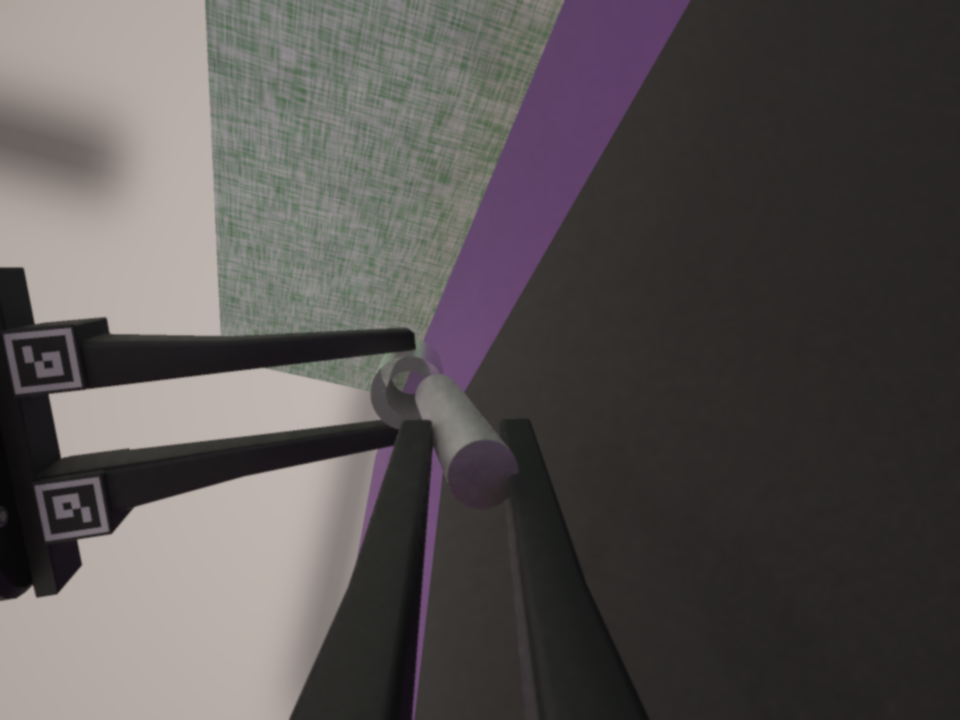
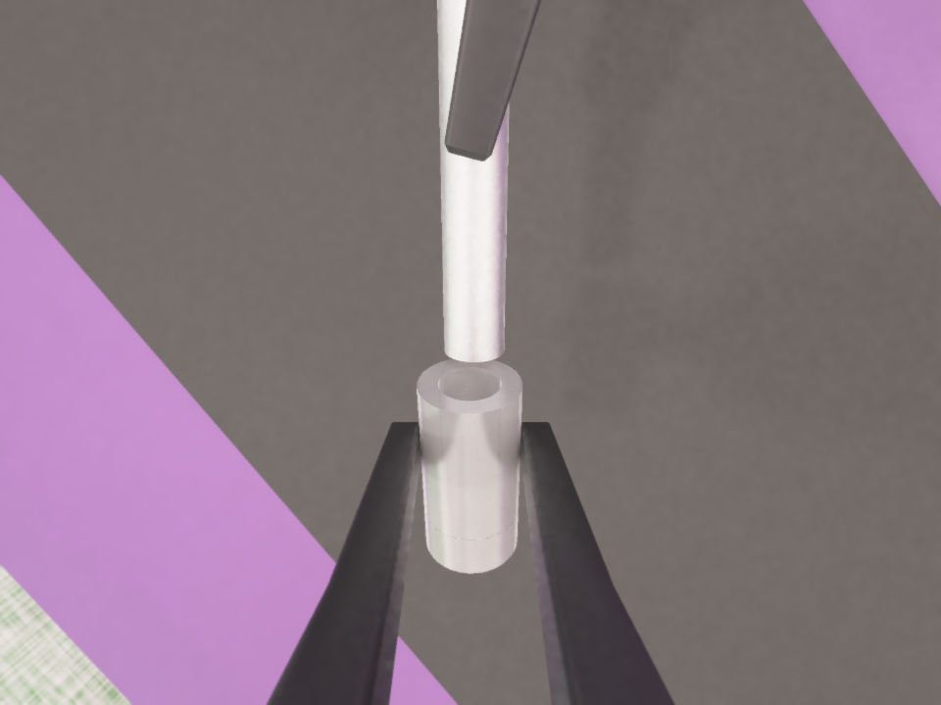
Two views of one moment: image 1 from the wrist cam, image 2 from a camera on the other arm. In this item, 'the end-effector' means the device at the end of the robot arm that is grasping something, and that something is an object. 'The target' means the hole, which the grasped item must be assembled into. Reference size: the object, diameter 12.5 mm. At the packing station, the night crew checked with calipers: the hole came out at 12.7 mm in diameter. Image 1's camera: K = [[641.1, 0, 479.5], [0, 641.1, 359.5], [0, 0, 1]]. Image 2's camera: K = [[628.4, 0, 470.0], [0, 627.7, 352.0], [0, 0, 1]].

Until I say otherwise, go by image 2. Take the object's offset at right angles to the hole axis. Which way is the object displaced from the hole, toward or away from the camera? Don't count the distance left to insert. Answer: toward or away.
away

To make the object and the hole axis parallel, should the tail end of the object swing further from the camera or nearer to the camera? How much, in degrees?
5° nearer

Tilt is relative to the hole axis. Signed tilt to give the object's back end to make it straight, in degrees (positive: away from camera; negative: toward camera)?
-5°

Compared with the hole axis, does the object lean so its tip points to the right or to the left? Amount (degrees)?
0°
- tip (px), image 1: (438, 396)
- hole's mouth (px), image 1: (408, 393)
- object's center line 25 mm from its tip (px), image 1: (450, 417)
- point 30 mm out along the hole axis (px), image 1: (405, 419)
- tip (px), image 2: (474, 349)
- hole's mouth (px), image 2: (469, 383)
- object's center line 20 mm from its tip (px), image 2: (474, 256)
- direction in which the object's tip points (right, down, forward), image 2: [0.00, 0.91, 0.40]
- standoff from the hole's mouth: 3.2 mm
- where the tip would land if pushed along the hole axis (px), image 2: (474, 362)
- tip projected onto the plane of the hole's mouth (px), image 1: (437, 394)

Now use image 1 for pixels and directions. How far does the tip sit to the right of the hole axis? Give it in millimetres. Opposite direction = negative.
8.1

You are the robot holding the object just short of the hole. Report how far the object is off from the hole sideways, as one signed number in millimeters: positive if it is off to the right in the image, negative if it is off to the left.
+8.1 mm

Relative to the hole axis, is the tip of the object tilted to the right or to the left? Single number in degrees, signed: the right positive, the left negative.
-5
